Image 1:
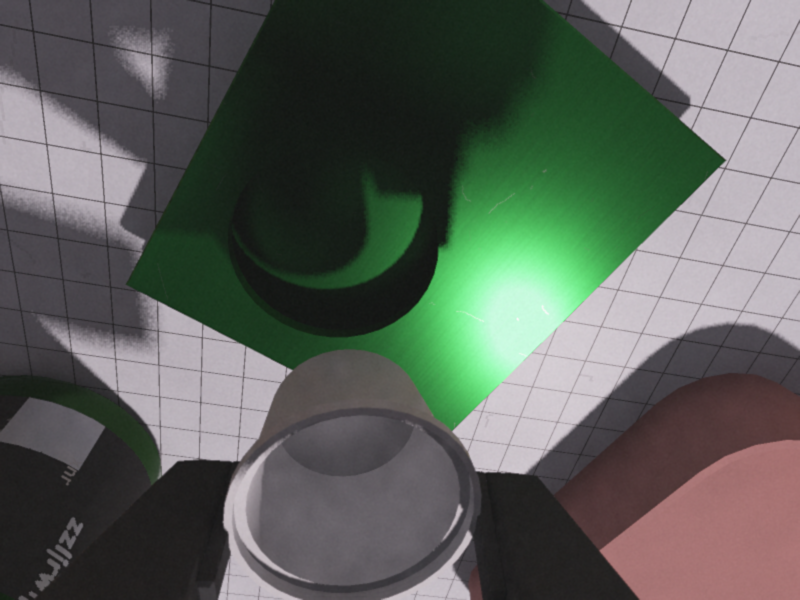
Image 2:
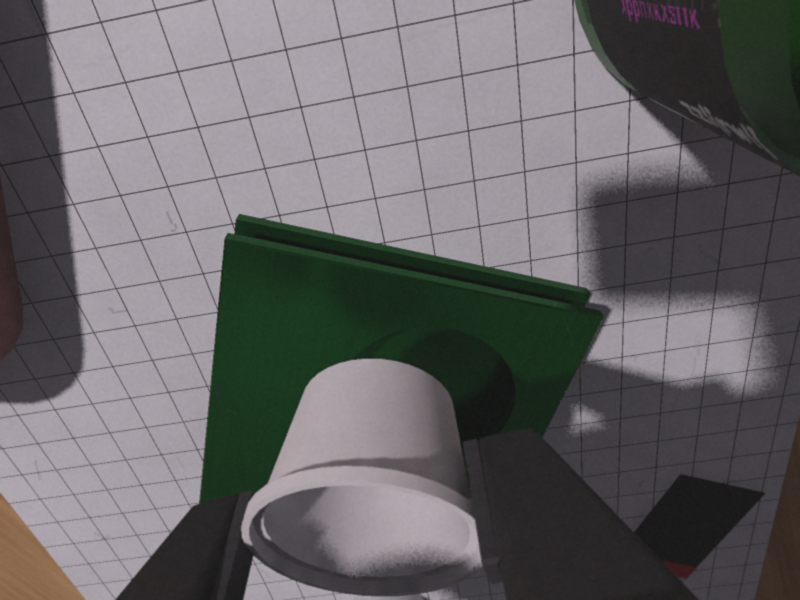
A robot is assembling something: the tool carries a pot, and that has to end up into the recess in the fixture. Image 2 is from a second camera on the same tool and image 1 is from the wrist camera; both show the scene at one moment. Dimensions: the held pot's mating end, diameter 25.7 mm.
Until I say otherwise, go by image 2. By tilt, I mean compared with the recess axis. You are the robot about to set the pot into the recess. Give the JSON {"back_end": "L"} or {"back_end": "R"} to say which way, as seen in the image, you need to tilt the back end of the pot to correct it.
{"back_end": "R"}
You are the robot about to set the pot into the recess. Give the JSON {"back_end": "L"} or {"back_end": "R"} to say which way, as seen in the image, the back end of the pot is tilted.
{"back_end": "L"}
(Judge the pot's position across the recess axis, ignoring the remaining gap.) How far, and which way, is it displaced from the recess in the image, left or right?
9.4 mm left
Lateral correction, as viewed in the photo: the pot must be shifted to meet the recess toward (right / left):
Right
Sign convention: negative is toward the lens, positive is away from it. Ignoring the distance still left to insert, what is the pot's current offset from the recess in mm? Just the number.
-18.3
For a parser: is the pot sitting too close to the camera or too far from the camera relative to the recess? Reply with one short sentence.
It is too close to the camera.
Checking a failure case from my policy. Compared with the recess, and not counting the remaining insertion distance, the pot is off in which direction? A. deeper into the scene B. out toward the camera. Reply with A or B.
B
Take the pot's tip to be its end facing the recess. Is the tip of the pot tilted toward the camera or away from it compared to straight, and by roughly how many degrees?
Toward the camera, 10.4°
